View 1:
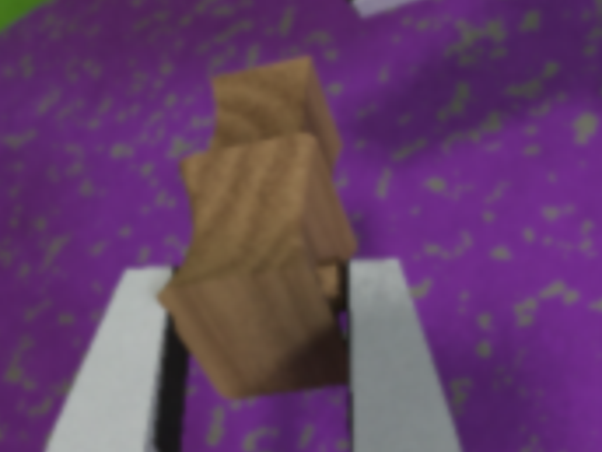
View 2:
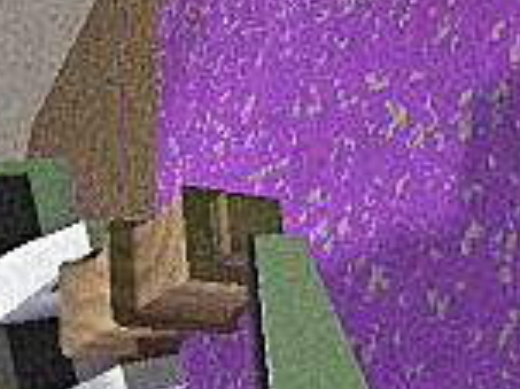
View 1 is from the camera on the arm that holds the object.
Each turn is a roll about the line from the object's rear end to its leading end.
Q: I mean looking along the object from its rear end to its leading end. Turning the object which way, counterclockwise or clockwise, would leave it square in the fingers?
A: clockwise

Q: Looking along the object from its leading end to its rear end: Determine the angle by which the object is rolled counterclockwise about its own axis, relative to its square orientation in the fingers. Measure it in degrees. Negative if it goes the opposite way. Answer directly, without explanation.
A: -12

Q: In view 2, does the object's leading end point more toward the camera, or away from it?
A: toward

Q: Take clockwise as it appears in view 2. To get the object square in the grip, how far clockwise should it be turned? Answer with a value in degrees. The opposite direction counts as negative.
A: -12
